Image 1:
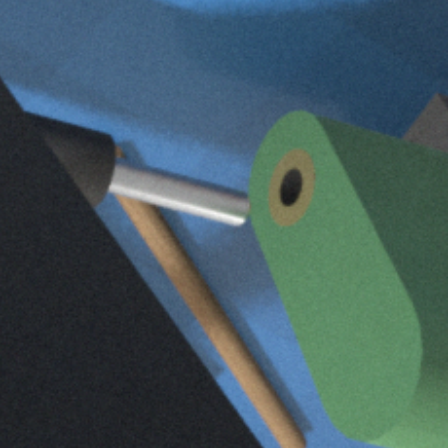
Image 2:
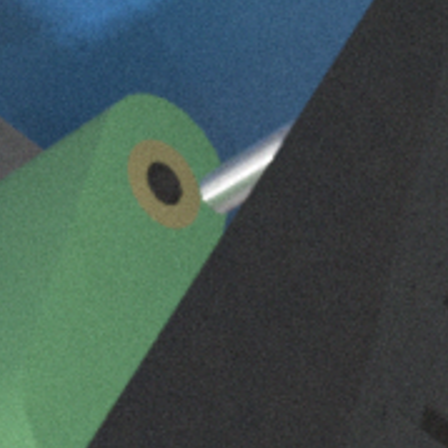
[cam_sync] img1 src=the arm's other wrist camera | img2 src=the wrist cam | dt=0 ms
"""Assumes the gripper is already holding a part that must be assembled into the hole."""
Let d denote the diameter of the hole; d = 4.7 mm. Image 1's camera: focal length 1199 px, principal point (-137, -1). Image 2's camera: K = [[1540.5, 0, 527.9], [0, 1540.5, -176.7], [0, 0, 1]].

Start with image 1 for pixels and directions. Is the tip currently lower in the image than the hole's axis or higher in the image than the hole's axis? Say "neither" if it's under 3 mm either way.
lower
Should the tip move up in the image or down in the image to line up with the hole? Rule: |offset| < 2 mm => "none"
up
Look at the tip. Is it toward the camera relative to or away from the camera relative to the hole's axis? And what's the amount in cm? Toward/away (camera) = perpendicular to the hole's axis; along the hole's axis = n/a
toward, 0.5 cm
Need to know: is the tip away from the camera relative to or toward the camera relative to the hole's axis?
toward
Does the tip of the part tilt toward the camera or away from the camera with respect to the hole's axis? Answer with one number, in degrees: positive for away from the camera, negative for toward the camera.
0
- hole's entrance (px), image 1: (291, 187)
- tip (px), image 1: (244, 209)
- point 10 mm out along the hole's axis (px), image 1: (215, 166)
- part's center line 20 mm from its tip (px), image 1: (81, 166)
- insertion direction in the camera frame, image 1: [0.95, 0.27, 0.18]
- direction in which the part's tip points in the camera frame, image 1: [0.95, 0.27, 0.18]
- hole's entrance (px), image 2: (164, 183)
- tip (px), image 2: (211, 196)
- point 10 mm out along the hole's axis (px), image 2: (238, 136)
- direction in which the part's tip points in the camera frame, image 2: [-0.78, 0.52, 0.34]
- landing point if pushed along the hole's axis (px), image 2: (149, 234)
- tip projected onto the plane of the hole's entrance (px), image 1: (308, 227)
